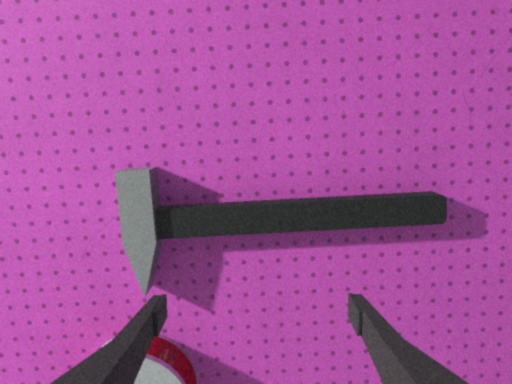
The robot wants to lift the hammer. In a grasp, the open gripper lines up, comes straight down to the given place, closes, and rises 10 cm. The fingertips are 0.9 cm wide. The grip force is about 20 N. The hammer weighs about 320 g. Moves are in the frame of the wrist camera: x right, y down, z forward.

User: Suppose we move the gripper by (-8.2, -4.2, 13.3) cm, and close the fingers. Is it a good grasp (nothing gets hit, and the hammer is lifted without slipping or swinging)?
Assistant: Yes
